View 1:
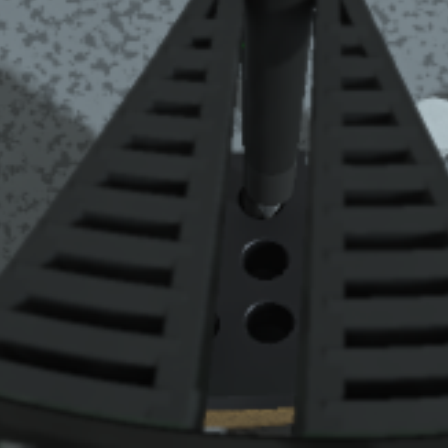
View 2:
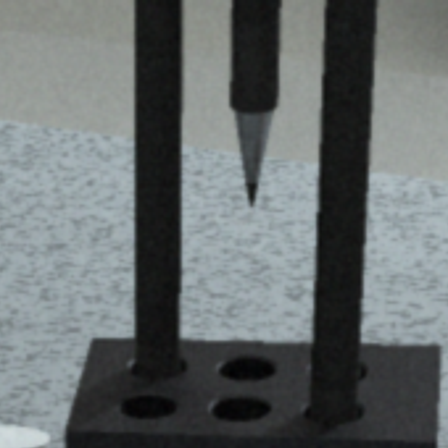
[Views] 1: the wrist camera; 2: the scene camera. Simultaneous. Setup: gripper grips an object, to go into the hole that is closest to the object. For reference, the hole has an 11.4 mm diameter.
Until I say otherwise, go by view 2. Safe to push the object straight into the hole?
Yes. It's lined up and straight, so guide it straight in.
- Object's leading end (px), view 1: (267, 217)
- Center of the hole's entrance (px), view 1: (265, 259)
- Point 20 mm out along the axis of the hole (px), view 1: (266, 237)
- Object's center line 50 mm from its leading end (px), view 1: (273, 124)
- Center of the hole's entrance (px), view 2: (247, 368)
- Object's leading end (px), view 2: (251, 205)
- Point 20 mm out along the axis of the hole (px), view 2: (249, 276)
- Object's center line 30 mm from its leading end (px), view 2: (255, 55)
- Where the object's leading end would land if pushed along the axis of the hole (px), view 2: (247, 367)
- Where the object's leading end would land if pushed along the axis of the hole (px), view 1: (265, 259)
